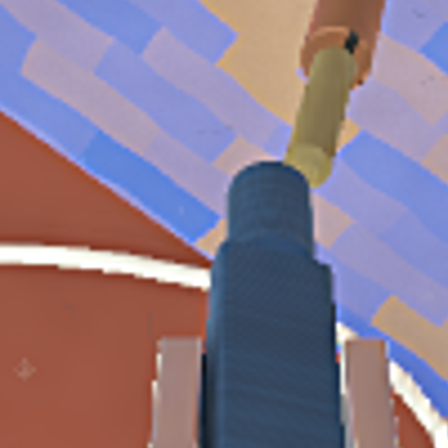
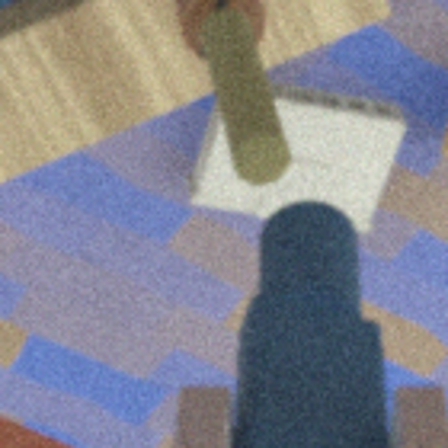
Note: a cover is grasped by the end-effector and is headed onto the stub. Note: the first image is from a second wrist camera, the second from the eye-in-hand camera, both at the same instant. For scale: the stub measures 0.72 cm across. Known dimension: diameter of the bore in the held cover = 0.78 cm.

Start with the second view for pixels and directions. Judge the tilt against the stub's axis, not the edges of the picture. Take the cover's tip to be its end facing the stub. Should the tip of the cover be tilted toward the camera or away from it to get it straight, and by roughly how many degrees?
Toward the camera, 3.7°

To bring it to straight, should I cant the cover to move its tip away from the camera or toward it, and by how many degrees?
Tip toward the camera, 3.7°

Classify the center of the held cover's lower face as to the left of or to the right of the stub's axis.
right
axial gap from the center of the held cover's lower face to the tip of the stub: 12.1 mm
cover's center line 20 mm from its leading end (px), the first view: (270, 282)
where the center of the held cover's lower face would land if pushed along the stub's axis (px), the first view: (282, 153)
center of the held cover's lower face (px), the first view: (269, 196)
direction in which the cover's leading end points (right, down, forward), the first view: [0.00, -0.59, 0.80]
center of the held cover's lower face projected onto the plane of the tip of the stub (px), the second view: (291, 185)
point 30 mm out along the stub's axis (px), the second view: (306, 314)

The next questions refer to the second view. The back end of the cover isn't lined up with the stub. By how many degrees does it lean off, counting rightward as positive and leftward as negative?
-8.8°
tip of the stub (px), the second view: (264, 167)
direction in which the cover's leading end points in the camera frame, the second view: [0.00, -0.59, 0.80]
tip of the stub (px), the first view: (305, 172)
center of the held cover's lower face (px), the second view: (308, 240)
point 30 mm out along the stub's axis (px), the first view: (274, 289)
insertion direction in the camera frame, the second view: [-0.16, -0.61, 0.78]

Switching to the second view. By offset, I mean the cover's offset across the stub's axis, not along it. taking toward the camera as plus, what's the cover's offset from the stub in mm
-3.6 mm
